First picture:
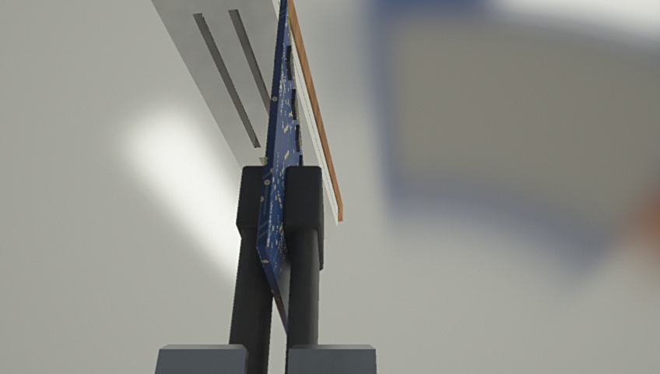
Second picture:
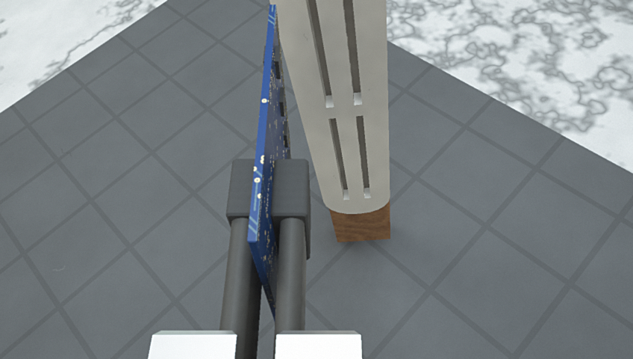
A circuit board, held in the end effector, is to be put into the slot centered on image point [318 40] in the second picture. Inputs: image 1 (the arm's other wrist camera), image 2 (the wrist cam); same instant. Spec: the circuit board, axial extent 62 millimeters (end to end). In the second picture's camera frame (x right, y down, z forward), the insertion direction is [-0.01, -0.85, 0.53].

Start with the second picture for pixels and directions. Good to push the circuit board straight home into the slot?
Not yet. Turn the circuit board 7.5 degrees anticlockwise, as seen from its back end. Move the circuit board 10.1 mm to the right and 10.6 mm nearer to the camera. Then push it straight in.
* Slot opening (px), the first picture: [262, 89]
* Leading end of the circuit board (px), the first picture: [293, 86]
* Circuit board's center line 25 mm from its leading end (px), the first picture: [288, 159]
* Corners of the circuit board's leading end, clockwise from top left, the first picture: [280, 0], [287, 0], [302, 145], [297, 145]
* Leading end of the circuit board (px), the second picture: [281, 86]
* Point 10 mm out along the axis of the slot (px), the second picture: [318, 65]
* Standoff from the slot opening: 8.2 mm
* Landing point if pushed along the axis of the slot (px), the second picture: [282, 66]
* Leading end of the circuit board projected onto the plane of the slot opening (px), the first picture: [295, 65]
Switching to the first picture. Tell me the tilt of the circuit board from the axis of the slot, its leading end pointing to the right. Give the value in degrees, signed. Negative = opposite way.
-0.7
